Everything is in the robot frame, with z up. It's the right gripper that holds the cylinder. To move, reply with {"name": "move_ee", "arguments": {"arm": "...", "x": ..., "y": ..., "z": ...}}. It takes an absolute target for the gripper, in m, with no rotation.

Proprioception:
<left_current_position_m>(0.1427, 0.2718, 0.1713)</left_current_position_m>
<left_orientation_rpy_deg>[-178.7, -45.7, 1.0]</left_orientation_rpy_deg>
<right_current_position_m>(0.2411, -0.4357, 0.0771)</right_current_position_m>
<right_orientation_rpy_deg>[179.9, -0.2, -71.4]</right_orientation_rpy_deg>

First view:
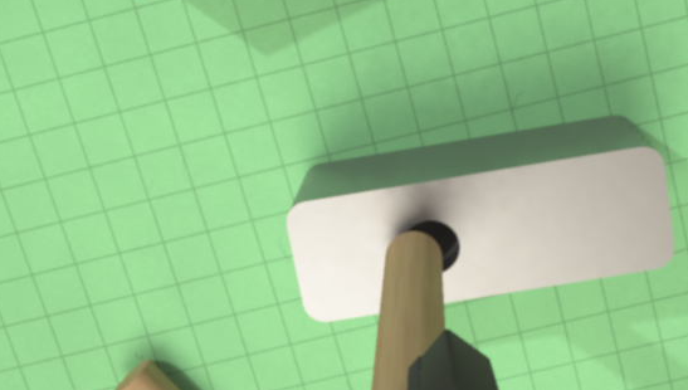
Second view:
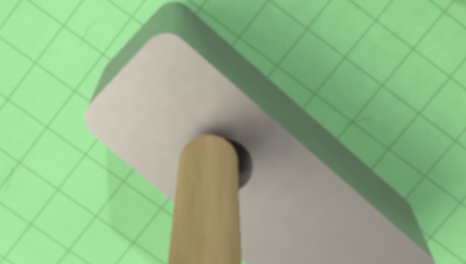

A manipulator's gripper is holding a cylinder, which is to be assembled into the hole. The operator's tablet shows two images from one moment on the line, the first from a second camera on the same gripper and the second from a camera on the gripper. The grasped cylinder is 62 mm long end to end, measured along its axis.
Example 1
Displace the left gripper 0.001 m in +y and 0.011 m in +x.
{"name": "move_ee", "arguments": {"arm": "left", "x": 0.1537, "y": 0.2728, "z": 0.1713}}
